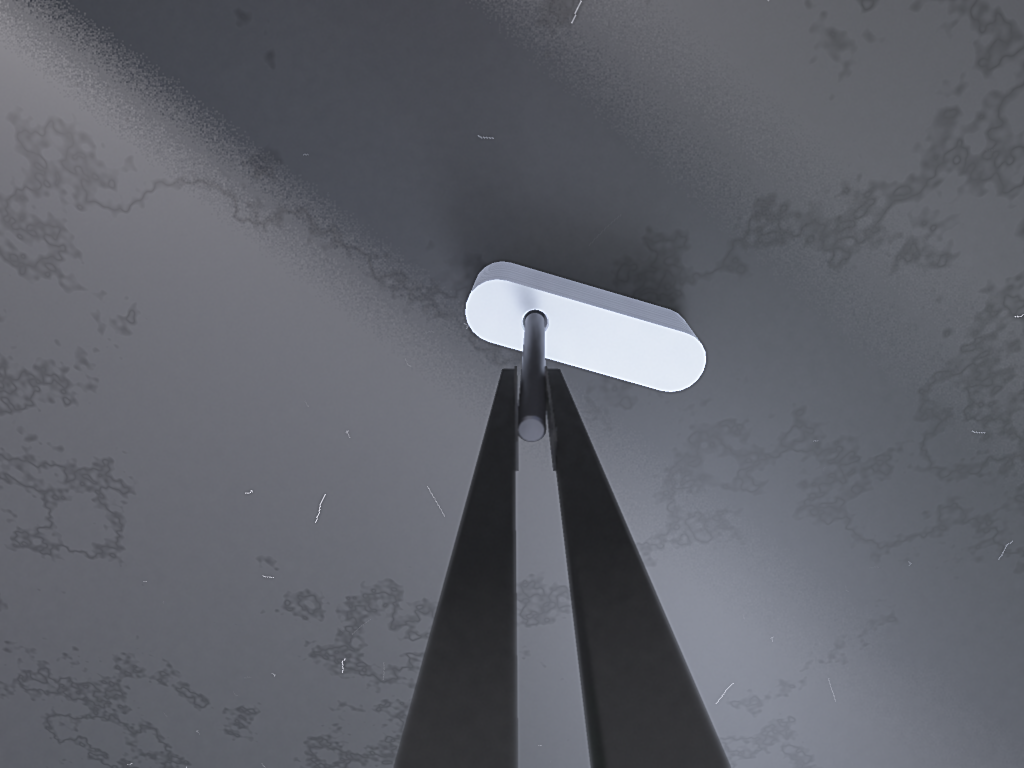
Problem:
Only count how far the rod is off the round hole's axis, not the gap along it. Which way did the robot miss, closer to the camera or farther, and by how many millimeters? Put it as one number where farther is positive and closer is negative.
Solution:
-1.2 mm
